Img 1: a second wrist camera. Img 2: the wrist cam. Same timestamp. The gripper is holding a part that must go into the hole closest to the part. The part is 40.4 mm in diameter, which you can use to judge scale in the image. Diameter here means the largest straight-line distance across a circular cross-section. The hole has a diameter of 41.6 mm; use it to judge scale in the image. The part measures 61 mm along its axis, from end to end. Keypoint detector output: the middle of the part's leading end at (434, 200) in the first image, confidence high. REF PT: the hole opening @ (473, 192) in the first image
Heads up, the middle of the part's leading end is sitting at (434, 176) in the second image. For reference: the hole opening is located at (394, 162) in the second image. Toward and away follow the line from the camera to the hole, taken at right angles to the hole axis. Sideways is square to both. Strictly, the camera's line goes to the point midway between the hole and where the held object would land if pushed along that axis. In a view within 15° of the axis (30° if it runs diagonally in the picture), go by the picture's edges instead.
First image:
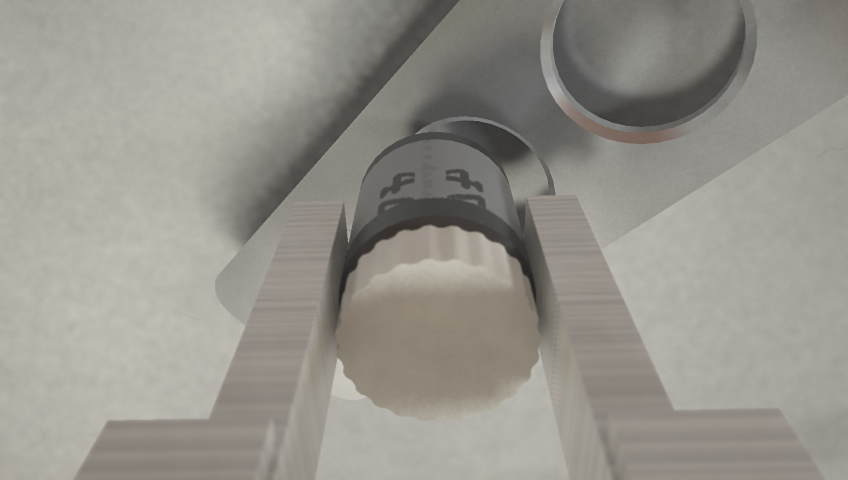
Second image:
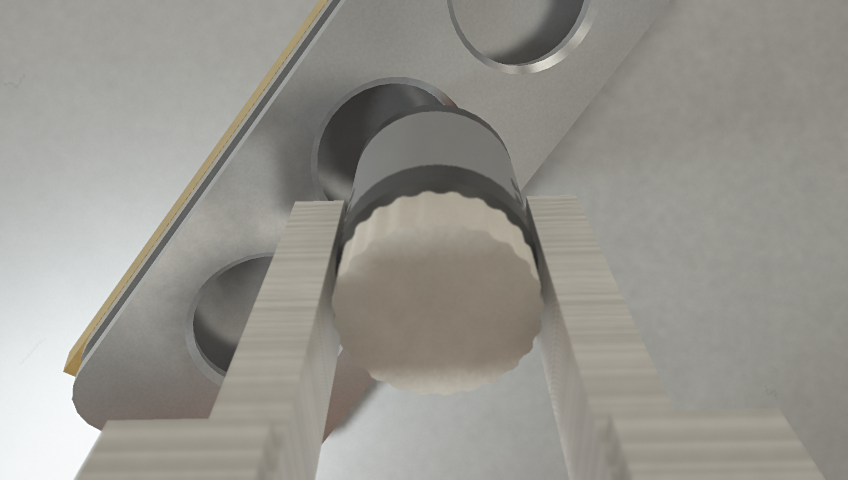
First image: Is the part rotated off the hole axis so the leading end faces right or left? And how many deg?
14° left
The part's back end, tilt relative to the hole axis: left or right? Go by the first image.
right
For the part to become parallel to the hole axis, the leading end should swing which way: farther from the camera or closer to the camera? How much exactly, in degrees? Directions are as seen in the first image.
14° closer
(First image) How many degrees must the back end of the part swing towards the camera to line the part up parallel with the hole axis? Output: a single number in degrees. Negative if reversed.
-14
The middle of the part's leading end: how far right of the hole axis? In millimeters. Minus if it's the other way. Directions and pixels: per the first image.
-8.0
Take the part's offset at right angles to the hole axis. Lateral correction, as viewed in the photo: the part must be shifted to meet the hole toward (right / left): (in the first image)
Right
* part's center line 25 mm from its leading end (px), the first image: (436, 247)
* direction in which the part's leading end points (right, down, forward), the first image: [0.00, -0.50, 0.87]
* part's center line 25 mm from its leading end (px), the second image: (435, 221)
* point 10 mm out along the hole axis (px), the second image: (405, 172)
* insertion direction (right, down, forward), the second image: [-0.31, -0.37, 0.88]
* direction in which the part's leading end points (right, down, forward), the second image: [0.00, -0.50, 0.87]
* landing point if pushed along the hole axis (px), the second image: (422, 166)
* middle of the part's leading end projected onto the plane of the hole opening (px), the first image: (446, 181)
